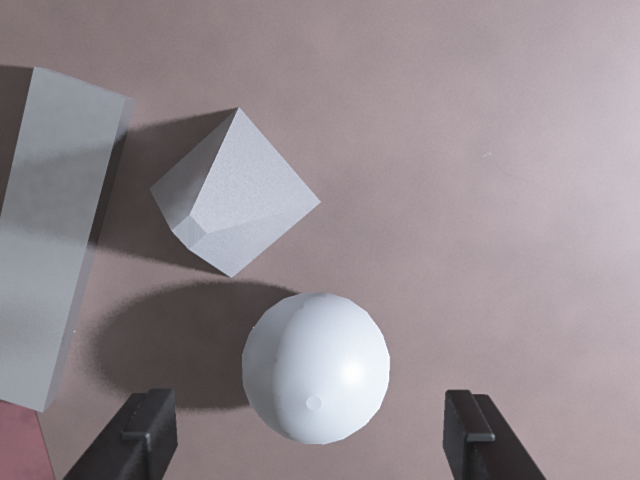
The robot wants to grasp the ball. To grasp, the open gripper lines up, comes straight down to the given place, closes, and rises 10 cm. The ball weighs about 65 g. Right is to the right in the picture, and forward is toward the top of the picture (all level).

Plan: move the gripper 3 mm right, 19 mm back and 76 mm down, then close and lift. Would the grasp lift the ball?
Yes
